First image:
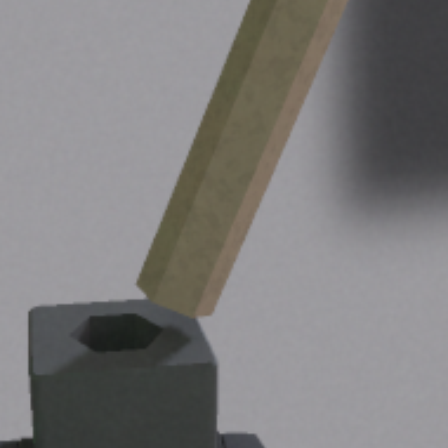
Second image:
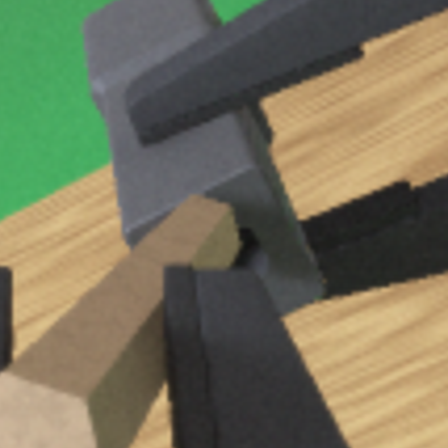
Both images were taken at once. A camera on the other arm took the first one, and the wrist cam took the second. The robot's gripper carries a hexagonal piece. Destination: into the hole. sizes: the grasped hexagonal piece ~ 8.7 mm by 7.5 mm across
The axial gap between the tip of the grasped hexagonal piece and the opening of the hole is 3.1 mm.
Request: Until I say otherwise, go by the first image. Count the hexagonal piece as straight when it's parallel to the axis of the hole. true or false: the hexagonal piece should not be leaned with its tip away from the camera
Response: false
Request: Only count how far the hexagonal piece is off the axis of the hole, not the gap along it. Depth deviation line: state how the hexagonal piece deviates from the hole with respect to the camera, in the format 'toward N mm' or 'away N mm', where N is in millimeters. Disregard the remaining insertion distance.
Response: away 1 mm
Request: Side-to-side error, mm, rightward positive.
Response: 6 mm
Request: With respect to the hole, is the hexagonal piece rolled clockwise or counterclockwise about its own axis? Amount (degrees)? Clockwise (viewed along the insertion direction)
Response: 13 degrees clockwise
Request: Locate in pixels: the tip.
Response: [173, 299]
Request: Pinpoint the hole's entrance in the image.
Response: [116, 331]
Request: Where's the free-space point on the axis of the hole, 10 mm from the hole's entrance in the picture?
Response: [114, 242]
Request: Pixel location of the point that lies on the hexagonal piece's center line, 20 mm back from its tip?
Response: [248, 120]
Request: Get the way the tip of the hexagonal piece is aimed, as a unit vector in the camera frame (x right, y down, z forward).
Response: [-0.36, 0.90, 0.23]
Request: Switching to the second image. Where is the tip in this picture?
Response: [201, 233]
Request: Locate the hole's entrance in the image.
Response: [226, 264]
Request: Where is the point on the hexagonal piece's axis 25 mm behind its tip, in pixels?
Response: [173, 269]
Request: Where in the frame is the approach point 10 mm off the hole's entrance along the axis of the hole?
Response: [239, 310]
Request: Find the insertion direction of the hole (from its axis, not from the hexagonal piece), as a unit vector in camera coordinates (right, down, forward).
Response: [-0.06, -0.27, 0.96]
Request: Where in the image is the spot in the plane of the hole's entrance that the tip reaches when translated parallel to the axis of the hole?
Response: [198, 220]
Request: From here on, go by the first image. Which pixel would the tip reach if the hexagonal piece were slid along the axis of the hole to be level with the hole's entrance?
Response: [173, 326]
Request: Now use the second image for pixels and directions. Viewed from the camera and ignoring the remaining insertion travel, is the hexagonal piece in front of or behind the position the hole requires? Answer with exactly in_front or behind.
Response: in_front
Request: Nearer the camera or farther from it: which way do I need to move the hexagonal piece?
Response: Farther from it.
